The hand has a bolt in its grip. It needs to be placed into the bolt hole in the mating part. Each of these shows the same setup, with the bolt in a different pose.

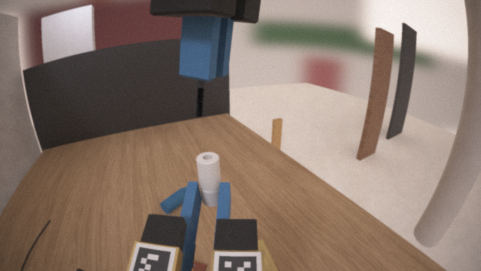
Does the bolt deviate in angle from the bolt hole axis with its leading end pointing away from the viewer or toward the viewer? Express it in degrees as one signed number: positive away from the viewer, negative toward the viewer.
-5
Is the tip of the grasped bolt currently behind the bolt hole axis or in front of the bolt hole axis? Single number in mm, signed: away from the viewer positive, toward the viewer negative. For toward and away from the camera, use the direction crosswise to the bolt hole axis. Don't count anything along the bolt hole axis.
1.5
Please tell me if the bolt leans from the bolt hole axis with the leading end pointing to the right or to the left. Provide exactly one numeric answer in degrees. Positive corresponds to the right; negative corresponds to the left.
-7
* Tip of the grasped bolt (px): (199, 116)
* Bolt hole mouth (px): (207, 157)
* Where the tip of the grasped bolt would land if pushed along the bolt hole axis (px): (202, 156)

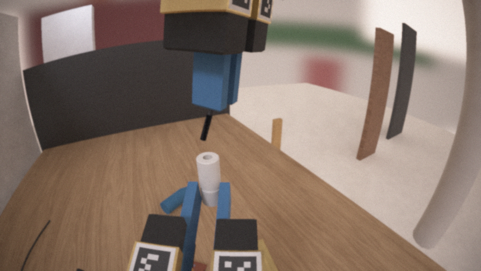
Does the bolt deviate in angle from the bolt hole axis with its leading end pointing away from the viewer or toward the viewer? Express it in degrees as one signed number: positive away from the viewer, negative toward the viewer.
-5
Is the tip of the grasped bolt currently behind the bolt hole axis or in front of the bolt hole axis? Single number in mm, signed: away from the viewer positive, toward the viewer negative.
3.6
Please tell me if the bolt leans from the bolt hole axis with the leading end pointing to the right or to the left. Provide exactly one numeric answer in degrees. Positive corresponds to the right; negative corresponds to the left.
-19
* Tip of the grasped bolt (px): (202, 139)
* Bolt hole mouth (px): (207, 157)
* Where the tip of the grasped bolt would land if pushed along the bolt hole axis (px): (204, 153)

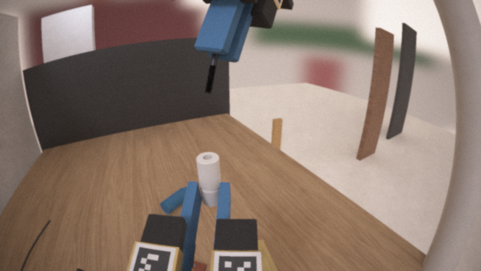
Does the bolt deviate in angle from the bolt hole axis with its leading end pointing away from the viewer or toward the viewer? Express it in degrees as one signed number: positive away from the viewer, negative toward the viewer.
-20
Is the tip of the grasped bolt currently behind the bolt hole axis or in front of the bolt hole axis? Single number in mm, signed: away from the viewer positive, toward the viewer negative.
3.4
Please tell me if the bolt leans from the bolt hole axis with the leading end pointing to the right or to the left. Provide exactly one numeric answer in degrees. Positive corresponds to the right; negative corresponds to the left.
-13
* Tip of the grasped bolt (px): (208, 93)
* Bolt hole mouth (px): (207, 157)
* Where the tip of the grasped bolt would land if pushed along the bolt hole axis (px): (212, 153)

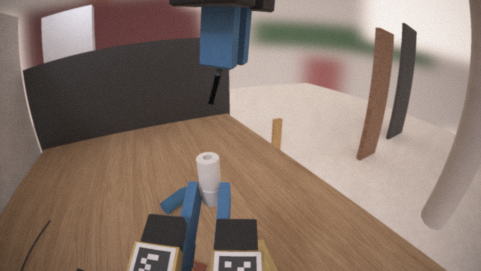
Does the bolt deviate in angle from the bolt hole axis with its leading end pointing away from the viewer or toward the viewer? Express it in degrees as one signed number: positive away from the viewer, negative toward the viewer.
-12
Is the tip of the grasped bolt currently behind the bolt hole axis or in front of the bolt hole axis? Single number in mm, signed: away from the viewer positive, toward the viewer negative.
0.3
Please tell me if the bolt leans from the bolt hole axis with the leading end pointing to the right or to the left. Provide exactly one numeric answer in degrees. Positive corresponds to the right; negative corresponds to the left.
-18
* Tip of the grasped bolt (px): (210, 104)
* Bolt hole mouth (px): (207, 157)
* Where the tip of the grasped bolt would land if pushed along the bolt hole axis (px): (213, 156)

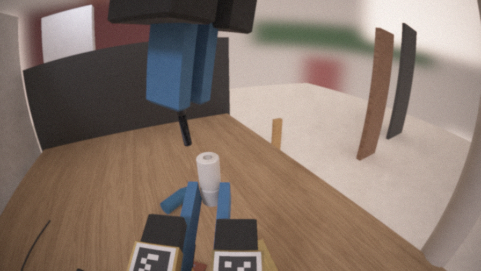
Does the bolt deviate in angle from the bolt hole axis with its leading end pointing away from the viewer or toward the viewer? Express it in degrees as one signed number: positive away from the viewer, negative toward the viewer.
7
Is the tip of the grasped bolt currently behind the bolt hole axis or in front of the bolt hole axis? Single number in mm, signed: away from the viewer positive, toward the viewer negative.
-14.0
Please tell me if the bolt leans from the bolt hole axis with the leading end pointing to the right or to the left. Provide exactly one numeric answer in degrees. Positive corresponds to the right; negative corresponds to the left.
4
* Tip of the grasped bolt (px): (188, 144)
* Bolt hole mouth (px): (207, 157)
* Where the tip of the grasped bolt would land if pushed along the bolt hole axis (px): (192, 177)

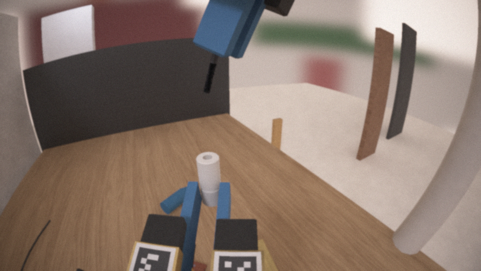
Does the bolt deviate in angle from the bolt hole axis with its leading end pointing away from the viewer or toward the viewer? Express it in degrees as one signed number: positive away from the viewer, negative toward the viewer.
4
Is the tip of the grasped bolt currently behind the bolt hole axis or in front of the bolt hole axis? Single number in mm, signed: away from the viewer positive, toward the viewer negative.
-0.5
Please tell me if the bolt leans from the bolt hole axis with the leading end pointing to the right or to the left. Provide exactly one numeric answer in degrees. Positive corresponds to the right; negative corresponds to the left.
-15
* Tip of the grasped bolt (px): (206, 92)
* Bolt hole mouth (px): (207, 157)
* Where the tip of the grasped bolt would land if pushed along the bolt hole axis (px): (210, 157)

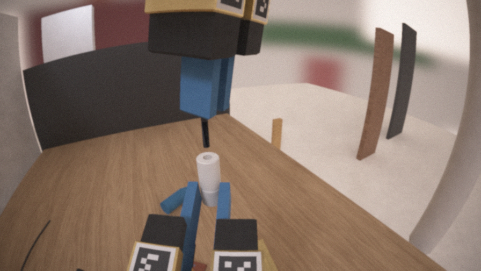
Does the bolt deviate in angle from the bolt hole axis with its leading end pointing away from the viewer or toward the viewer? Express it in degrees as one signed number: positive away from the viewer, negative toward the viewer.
0
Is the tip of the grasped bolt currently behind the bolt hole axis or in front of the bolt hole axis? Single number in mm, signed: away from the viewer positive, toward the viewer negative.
0.0
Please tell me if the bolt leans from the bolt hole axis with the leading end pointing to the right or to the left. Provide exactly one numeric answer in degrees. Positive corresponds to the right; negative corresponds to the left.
0
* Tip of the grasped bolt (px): (206, 146)
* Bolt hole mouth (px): (207, 157)
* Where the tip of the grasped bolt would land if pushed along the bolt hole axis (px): (207, 157)

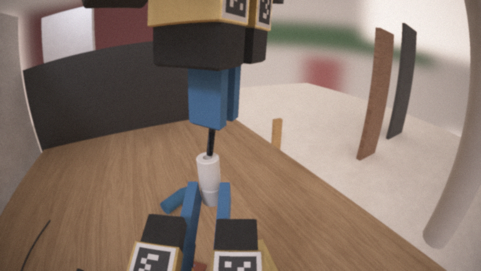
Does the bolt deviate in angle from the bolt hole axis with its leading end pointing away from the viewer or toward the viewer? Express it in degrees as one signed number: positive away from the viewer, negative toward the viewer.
6
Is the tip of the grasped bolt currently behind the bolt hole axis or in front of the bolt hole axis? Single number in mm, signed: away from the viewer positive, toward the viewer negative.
-0.7
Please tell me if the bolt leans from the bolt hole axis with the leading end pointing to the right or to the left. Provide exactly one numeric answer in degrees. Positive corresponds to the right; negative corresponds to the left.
-9
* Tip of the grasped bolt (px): (209, 154)
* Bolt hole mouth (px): (207, 157)
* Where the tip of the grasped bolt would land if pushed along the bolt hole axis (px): (209, 157)
